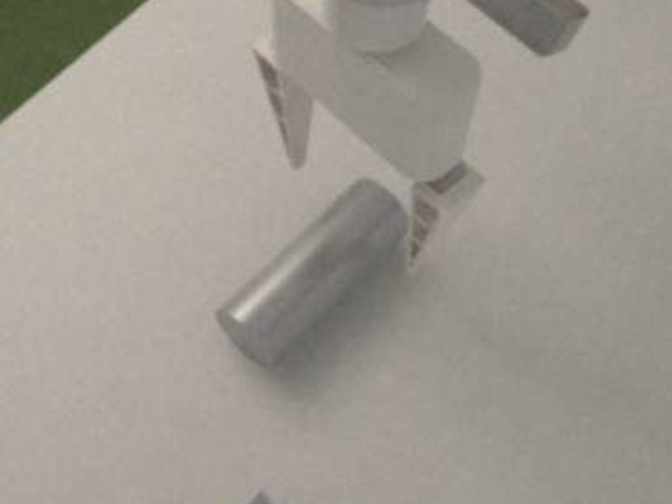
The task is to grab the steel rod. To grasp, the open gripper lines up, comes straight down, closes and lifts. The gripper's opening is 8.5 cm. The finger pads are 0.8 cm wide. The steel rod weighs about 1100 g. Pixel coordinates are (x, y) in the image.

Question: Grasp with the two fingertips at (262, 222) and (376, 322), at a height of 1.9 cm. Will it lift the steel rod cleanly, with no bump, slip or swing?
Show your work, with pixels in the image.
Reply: Way in: clear.
The fingers overlap it by 2.2 cm from their tips.
Width at the pads: 4.1 cm
Once gripped, the pads press on it head-on.
Weight: about 1100 g
Center of mass: (315, 271), 0.2 cm horizontally from the middle of where it's gripped
The pads can hold that.
Answer: Yes.
